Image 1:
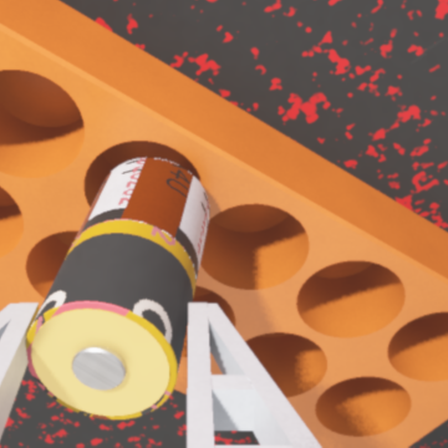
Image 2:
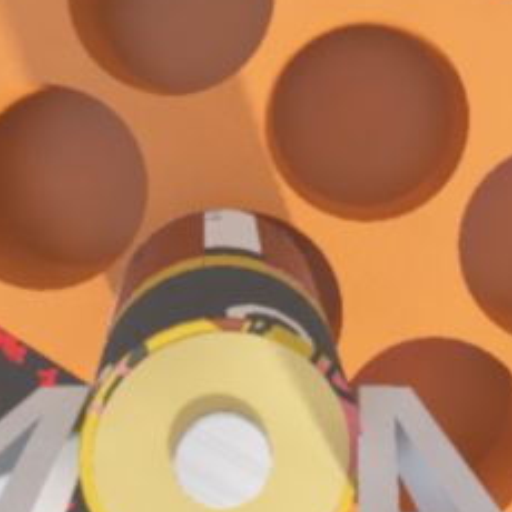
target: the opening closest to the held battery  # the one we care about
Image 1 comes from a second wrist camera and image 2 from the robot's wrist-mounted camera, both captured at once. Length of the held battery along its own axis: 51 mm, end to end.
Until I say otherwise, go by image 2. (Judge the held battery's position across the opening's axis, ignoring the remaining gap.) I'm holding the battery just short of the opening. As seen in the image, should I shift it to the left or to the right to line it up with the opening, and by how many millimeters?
To the right, 3 mm

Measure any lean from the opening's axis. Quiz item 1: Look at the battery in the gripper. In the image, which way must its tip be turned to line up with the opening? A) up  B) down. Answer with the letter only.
B

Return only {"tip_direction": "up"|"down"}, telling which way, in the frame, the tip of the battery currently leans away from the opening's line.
{"tip_direction": "up"}

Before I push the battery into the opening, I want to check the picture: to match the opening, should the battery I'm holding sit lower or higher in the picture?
lower

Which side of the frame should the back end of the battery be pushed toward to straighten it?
Left

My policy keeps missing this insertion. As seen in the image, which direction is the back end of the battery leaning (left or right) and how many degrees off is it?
Right, 6 degrees
